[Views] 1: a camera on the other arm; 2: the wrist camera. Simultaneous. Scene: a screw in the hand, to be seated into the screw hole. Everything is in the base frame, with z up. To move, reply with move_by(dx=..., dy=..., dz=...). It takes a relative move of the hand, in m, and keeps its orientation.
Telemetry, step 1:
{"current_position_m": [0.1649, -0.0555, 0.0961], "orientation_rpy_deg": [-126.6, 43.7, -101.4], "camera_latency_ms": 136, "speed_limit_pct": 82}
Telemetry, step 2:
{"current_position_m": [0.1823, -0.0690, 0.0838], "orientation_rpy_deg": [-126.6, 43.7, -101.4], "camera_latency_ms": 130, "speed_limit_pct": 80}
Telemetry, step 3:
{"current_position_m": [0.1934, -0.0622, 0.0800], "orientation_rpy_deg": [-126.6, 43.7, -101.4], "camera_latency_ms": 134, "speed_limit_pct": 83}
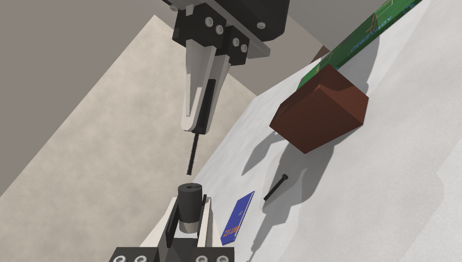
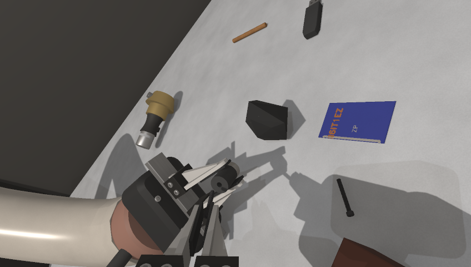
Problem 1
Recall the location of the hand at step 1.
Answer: [0.1649, -0.0555, 0.0961]
